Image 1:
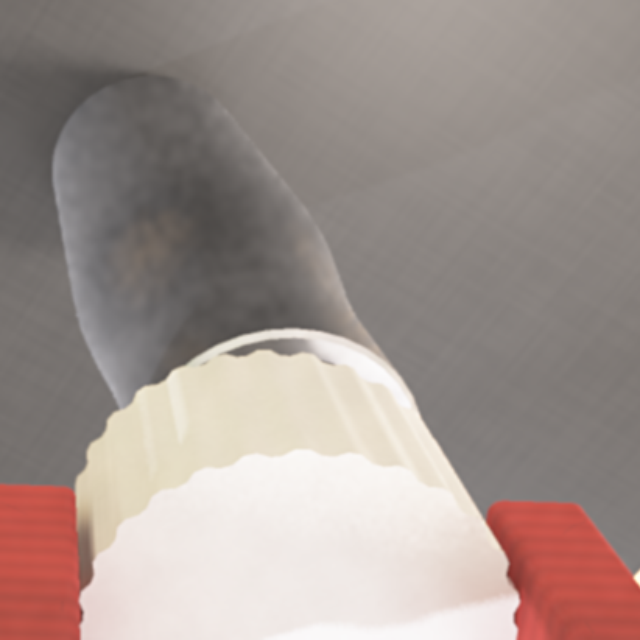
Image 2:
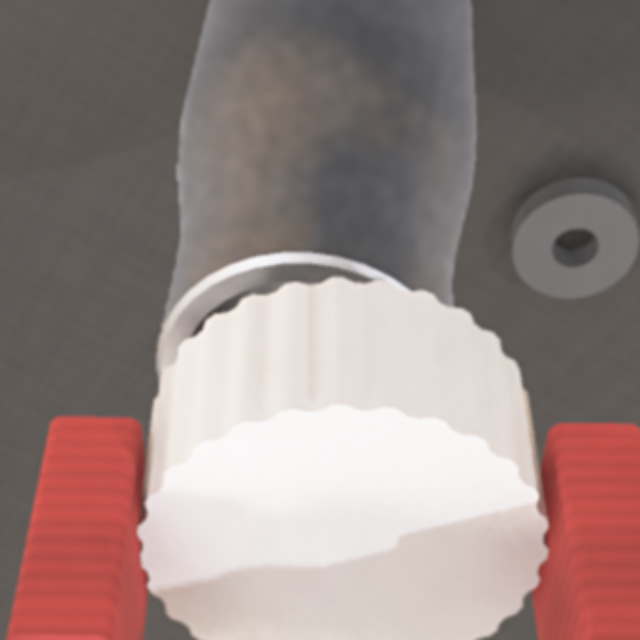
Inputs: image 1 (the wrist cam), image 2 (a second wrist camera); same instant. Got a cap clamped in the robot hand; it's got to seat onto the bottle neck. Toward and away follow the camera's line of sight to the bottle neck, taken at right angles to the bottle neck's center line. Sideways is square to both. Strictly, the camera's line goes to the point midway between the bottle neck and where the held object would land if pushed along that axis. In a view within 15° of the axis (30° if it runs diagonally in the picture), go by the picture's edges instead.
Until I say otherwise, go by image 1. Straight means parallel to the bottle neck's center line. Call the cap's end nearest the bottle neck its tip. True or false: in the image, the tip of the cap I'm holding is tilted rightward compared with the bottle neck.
True
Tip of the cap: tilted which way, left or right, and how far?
3° to the right
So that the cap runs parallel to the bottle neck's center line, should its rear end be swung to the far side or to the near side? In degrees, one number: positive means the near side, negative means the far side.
-1
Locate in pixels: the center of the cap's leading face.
[258, 514]
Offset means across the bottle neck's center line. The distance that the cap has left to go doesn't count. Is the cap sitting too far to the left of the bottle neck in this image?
Yes
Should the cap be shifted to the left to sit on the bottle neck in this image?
No
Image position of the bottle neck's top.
[279, 460]
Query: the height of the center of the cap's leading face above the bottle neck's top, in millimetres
8
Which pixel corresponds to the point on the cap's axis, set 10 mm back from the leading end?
[278, 583]
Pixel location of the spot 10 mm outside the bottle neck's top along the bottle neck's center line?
[305, 520]
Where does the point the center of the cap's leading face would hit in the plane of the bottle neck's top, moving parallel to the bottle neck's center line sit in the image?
[239, 467]
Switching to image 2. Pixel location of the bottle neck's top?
[303, 380]
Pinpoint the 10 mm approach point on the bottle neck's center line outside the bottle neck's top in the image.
[297, 448]
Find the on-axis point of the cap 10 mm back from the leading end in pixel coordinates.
[341, 505]
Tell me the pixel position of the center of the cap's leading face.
[340, 431]
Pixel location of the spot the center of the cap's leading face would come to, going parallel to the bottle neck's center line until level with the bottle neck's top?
[344, 377]
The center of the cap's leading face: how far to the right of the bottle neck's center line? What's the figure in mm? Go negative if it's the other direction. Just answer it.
4
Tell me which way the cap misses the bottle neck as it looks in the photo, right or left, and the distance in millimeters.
Right, 4 millimeters
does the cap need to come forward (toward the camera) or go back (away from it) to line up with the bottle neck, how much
back, 1 mm
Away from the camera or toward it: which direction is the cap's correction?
Away from the camera.
